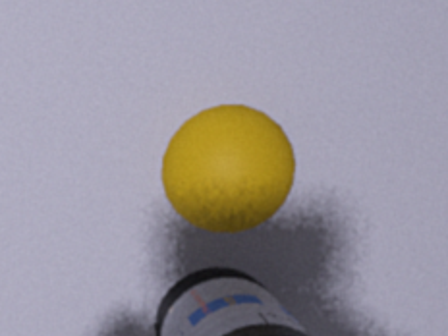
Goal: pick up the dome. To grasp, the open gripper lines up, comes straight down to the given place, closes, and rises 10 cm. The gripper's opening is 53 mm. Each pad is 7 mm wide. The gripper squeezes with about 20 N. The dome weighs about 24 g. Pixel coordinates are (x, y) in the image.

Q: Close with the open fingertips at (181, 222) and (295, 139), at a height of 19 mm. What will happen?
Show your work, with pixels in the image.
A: Way in: clear.
The fingers overlap it by 8 mm from their tips.
They meet a corner or a slope.
That's too steep for friction to hold.
Answer: It slips out of the fingers as they lift.
